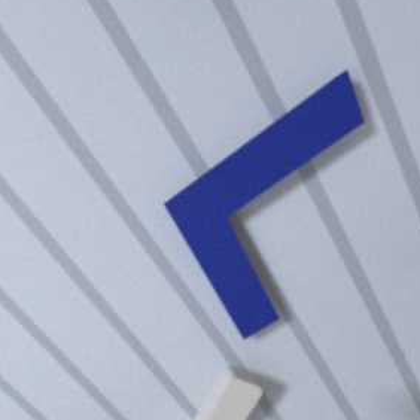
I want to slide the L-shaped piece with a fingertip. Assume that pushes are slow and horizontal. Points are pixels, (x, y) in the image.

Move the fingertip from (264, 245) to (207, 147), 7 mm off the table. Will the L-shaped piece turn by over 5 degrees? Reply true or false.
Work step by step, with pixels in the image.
In the image, it goes mostly up.
The center of mass is at (247, 216).
The push's line passes through the center of mass.
Pushing up, through the center of mass, slides it with almost no turn.
Answer: false
